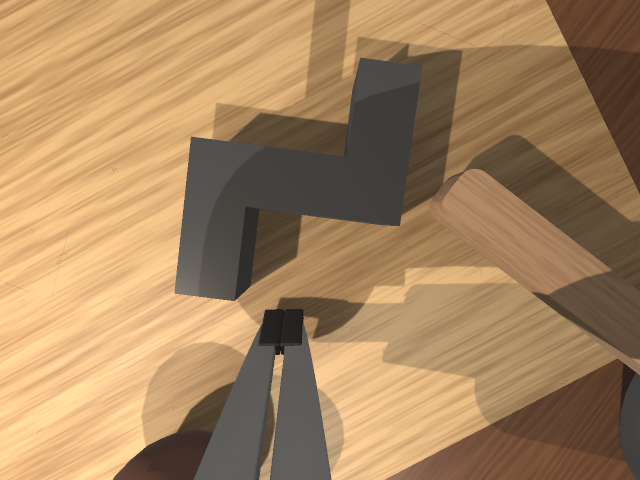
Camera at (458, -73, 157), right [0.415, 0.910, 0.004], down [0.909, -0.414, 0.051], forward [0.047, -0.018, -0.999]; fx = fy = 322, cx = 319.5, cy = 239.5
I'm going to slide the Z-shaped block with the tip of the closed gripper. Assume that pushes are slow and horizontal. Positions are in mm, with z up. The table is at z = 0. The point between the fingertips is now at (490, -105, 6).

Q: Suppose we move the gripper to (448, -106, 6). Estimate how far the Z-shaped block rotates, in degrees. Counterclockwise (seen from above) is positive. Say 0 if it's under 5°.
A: -14

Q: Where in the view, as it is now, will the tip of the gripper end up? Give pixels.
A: (245, 233)
